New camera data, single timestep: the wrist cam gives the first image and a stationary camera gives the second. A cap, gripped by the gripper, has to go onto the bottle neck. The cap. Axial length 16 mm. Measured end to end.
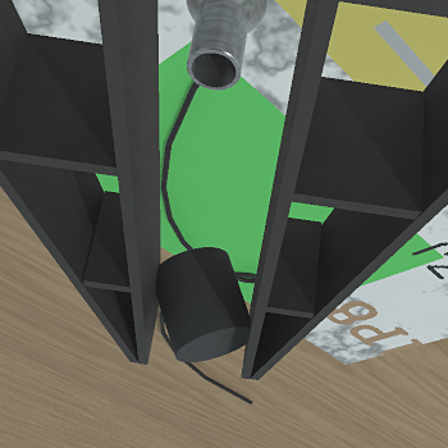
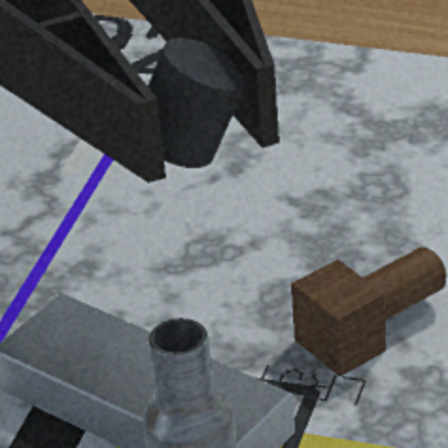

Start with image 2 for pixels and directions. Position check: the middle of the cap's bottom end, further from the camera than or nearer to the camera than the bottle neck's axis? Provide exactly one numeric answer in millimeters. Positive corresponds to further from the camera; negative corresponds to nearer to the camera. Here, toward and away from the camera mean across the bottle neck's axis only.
-3.3
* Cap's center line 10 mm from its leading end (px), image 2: [193, 94]
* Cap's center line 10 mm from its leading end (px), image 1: [205, 315]
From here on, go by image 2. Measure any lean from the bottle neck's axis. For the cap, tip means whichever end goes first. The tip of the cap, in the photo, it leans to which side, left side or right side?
left
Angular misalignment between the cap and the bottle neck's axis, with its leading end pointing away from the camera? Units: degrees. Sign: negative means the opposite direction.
-2
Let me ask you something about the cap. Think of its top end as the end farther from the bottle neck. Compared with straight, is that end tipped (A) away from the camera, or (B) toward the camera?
A
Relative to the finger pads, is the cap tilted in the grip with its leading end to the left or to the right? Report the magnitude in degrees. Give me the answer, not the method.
25° left
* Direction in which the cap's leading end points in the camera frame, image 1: [-0.31, -0.90, 0.31]
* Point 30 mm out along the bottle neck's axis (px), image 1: [192, 186]
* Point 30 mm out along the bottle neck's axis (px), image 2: [162, 206]
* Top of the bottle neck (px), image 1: [213, 70]
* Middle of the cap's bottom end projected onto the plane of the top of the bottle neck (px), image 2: [195, 345]
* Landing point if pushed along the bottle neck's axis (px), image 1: [221, 86]
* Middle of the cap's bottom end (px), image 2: [172, 143]
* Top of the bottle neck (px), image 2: [178, 336]
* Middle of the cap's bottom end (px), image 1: [189, 266]
